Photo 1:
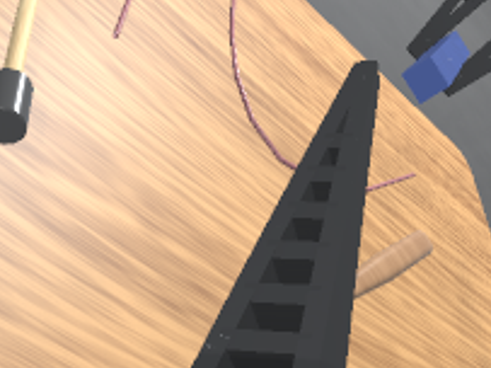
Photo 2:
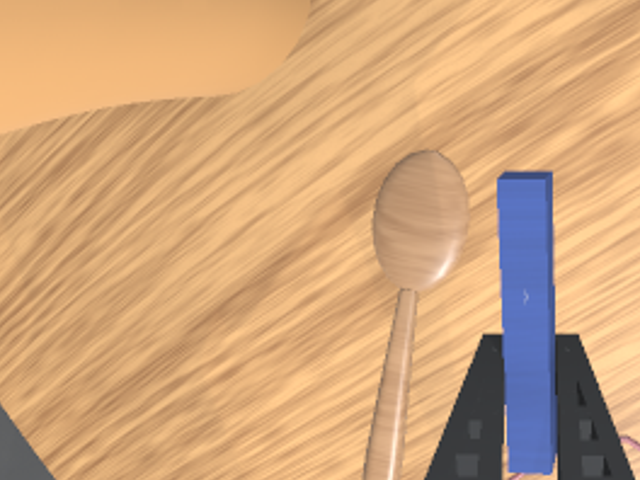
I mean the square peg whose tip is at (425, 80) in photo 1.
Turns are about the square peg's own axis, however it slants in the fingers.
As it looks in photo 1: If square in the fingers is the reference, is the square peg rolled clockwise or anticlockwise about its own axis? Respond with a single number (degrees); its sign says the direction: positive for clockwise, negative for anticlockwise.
+9
